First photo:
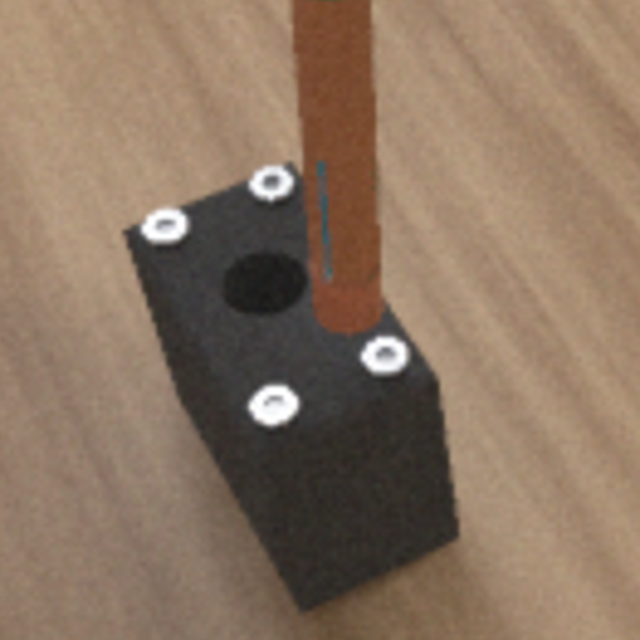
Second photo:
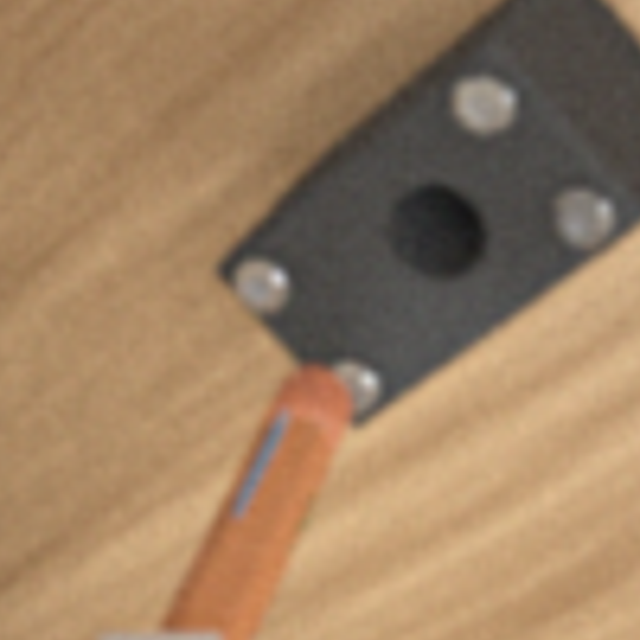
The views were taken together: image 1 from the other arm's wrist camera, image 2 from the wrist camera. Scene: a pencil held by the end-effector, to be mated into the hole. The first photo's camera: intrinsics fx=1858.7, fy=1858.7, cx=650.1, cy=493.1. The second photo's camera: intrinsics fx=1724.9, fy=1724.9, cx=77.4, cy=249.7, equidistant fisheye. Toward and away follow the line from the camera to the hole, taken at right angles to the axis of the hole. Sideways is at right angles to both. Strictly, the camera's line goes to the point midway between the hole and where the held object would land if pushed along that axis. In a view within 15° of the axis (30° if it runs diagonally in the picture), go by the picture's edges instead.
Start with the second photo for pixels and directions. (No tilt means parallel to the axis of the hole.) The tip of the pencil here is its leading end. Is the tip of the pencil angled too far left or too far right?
Too far left
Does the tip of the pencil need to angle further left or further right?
Further right
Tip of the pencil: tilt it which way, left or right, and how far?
6° to the right
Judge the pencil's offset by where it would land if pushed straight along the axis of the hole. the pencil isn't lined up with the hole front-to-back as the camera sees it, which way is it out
back, away from the camera
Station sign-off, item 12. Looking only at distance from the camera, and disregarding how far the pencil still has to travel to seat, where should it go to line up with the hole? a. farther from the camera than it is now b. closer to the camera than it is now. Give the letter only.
b
